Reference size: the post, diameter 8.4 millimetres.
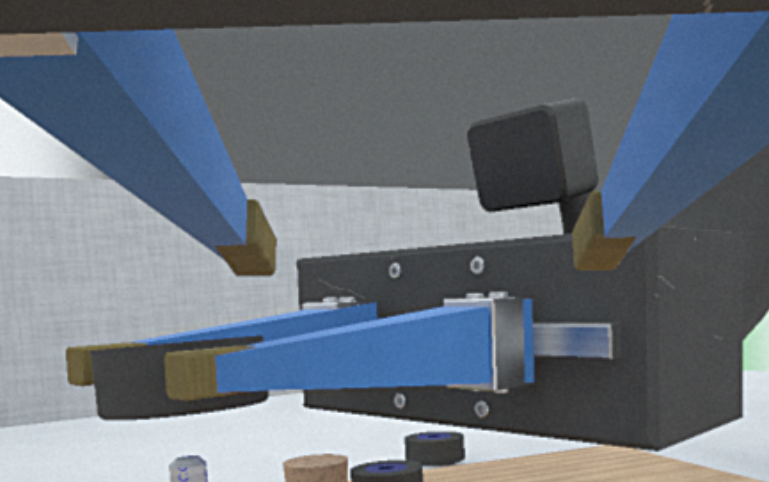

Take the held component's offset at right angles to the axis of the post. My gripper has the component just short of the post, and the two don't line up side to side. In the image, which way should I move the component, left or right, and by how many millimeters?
Left, 0.6 mm
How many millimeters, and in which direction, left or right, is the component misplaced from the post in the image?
0.6 mm, right
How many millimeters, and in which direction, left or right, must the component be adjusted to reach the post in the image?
0.6 mm, left
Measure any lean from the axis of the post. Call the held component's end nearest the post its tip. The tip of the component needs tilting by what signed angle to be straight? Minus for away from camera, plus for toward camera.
-2.2°
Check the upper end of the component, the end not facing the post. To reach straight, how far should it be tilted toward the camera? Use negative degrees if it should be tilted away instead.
2.2°
